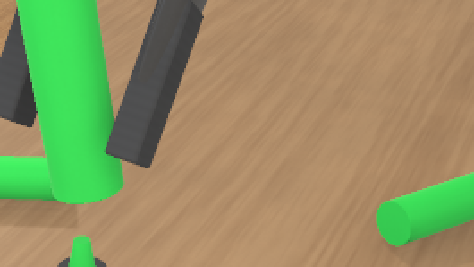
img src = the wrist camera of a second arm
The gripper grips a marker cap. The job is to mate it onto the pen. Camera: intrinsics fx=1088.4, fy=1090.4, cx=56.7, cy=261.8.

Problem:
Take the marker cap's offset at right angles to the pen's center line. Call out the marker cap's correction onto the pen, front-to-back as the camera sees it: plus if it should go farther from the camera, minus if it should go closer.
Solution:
-3.1 mm
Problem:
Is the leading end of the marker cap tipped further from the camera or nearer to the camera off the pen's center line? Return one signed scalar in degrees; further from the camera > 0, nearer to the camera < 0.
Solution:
-5
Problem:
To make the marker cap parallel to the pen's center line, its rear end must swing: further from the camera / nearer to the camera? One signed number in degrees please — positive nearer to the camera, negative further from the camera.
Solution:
5
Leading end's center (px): (88, 189)
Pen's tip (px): (81, 239)
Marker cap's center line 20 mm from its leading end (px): (75, 113)
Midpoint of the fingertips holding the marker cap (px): (66, 140)
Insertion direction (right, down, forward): [0.01, 0.85, 0.53]
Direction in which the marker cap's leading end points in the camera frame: [0.17, 0.88, 0.45]
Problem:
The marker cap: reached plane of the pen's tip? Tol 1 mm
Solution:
No
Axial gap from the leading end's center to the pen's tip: 12.8 mm
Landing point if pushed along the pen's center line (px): (88, 233)
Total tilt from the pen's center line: 10°
